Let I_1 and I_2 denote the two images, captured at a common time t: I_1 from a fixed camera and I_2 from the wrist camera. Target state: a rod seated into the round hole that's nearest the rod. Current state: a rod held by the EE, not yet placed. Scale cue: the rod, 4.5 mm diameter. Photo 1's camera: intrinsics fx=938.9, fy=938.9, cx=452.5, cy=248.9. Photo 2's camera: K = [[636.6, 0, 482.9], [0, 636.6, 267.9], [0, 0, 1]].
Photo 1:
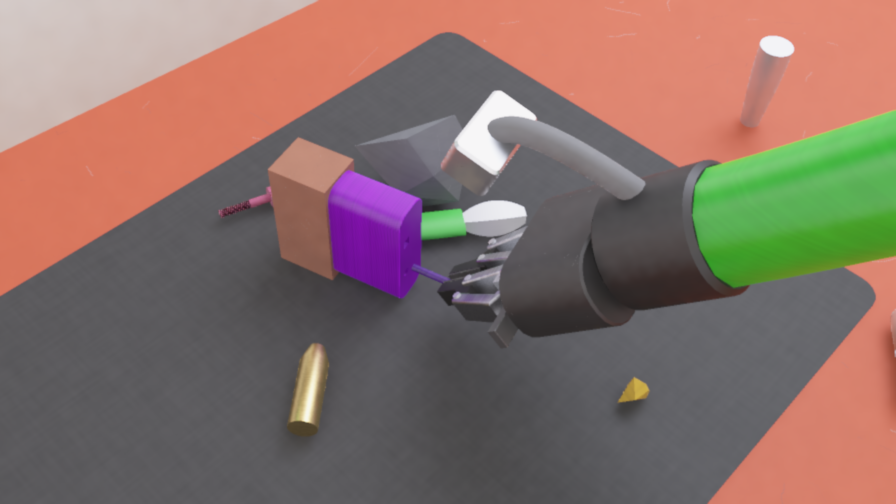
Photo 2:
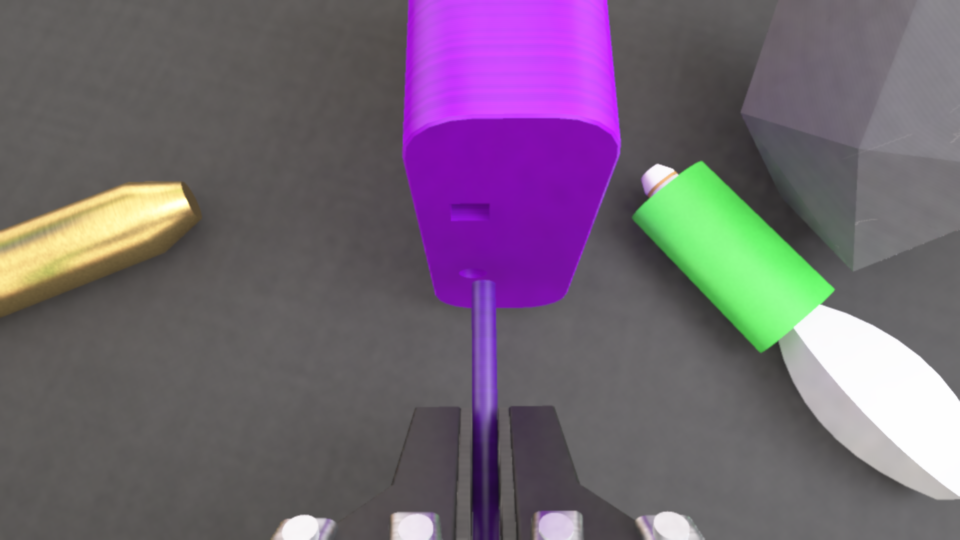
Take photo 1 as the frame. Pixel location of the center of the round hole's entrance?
(406, 271)

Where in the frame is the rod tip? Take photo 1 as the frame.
(413, 267)

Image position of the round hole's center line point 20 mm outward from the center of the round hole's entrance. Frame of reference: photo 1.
(433, 283)

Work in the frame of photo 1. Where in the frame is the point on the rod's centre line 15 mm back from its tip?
(434, 276)

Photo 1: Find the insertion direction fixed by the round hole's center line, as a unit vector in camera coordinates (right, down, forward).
[-0.89, -0.37, 0.27]

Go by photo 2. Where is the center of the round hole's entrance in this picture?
(473, 273)

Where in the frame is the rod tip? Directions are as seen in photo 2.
(483, 284)

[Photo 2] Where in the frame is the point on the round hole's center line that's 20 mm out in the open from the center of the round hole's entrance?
(473, 373)

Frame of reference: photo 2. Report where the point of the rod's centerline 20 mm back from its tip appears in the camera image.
(484, 390)

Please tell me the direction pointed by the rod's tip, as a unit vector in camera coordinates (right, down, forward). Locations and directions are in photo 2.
[-0.01, -0.94, 0.35]

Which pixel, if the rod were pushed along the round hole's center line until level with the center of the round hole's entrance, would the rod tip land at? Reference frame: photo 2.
(483, 264)

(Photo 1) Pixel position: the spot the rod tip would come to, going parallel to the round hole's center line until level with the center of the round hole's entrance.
(407, 264)

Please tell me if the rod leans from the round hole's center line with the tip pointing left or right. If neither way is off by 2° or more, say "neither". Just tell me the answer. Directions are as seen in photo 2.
neither

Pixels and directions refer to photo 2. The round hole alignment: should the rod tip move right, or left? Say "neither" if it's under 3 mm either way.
neither

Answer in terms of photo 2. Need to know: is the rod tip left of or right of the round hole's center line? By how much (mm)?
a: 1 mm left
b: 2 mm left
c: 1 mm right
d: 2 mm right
d

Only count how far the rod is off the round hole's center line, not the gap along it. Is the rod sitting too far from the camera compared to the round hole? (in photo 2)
No

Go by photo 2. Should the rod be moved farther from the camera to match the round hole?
Yes

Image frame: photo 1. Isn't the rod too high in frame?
Yes

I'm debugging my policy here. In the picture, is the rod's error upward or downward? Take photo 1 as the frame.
Upward
